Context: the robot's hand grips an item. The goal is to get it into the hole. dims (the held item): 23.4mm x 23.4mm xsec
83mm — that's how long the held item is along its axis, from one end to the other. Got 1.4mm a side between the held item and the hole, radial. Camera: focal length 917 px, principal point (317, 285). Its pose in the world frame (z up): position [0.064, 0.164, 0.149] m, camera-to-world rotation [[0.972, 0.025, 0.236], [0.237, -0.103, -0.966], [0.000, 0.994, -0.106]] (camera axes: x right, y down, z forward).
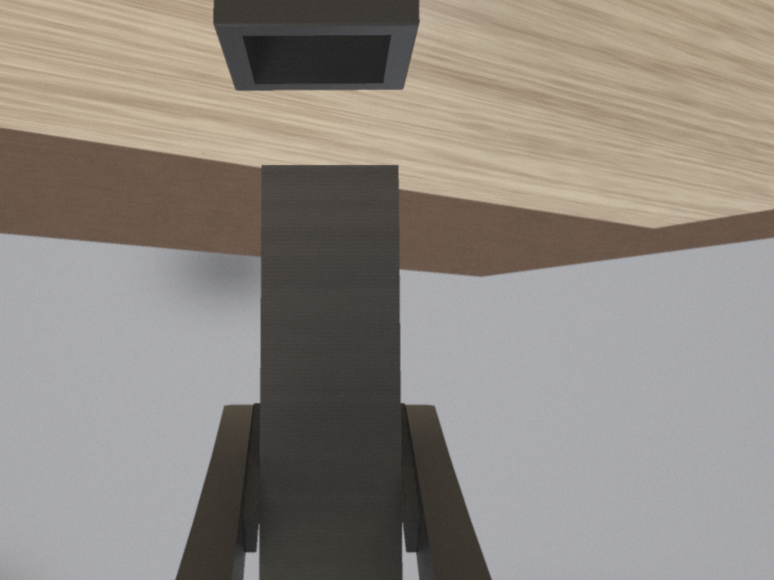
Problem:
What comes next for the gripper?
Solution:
Move the item 2.1 mm to the left and 3.6 mm further from the camera. Then push it straight in.
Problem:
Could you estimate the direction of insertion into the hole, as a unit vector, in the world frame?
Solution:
[0.00, 0.00, -1.00]
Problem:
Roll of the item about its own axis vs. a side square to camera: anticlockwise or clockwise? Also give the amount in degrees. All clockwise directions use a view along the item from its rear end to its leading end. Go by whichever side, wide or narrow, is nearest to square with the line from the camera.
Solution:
1° clockwise
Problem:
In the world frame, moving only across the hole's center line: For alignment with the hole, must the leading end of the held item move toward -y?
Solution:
Yes
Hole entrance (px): (317, 61)
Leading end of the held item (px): (329, 180)
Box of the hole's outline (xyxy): [242, 34, 391, 84]
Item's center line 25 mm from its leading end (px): (329, 316)
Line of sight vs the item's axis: 77°
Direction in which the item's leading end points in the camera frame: [0.00, -0.99, 0.11]
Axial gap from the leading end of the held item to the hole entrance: 23.8 mm
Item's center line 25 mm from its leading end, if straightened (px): (329, 316)
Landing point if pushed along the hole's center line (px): (329, 54)
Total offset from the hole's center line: 4.2 mm
